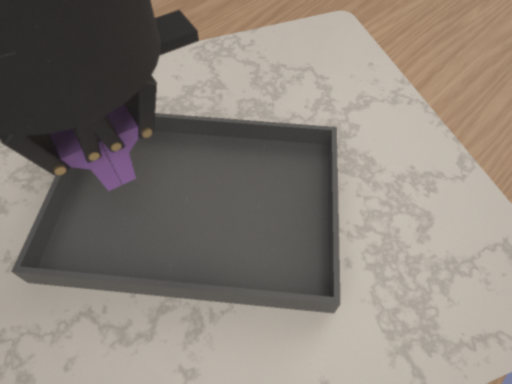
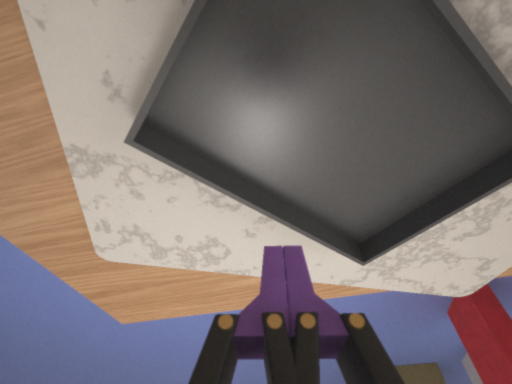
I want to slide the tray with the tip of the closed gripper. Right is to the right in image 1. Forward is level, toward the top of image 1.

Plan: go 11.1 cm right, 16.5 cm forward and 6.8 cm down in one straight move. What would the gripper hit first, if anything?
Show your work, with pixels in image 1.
Path of the gripper's tip: (115, 170) to (295, 67)
Height above the table: 9.0 cm to 2.2 cm
Nothing is in the way.
Answer: Nothing
